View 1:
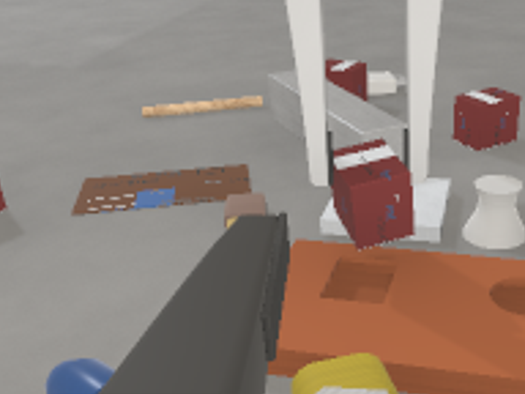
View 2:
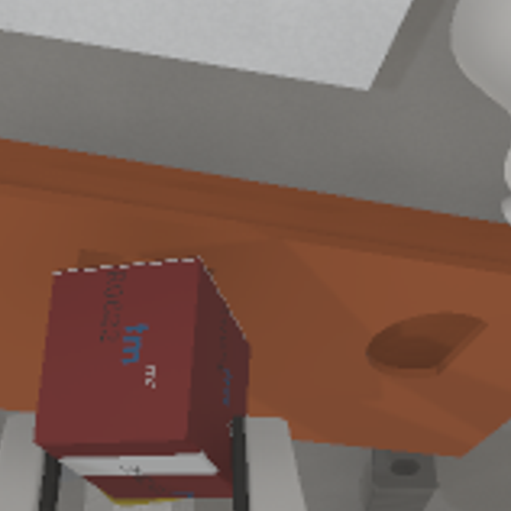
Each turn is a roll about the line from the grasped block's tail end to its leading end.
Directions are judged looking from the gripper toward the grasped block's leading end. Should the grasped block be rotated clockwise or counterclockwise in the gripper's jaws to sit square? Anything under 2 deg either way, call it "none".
Clockwise
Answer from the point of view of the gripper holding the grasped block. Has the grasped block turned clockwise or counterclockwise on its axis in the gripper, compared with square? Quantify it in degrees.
19 deg counterclockwise
